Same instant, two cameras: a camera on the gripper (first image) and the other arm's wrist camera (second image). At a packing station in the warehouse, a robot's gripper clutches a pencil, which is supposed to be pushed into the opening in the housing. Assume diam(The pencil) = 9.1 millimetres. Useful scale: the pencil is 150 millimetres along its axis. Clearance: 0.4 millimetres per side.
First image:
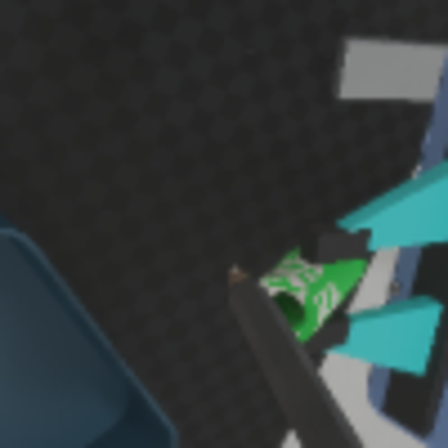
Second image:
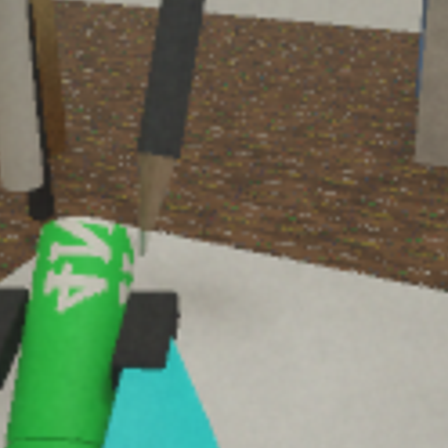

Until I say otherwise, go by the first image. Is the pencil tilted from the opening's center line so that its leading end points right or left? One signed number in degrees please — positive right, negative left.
-30
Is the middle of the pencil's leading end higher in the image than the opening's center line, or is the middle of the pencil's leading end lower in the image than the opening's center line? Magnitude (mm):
Higher, 11.8 mm
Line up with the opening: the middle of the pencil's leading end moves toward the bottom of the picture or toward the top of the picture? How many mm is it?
Down, 11.8 mm
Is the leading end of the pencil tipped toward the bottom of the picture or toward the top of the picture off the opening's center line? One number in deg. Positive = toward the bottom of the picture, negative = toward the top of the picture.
-1
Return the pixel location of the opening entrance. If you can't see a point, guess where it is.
[283, 311]
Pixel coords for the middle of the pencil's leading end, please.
[233, 269]
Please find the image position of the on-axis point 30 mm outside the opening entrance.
[237, 358]
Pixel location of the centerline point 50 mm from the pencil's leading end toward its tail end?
[272, 340]
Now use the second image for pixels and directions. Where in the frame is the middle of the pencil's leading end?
[141, 256]
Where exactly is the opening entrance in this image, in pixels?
[88, 239]
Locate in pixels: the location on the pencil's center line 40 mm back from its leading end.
[173, 62]
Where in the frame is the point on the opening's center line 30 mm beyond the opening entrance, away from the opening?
[106, 108]
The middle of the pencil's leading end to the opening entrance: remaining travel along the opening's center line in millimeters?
2.7 mm
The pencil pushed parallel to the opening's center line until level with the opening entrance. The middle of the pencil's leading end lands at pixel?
[140, 268]
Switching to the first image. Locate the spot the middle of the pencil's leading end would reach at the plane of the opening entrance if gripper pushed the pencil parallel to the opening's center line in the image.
[237, 265]
